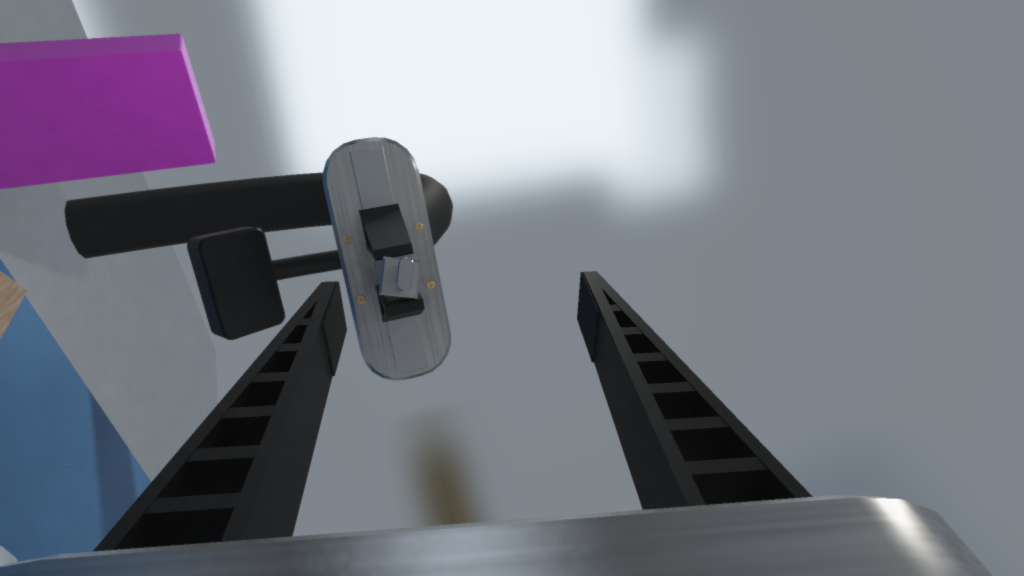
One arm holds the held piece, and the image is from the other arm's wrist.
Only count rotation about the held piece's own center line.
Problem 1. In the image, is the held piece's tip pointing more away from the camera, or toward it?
toward
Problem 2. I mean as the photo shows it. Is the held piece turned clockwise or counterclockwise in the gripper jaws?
clockwise
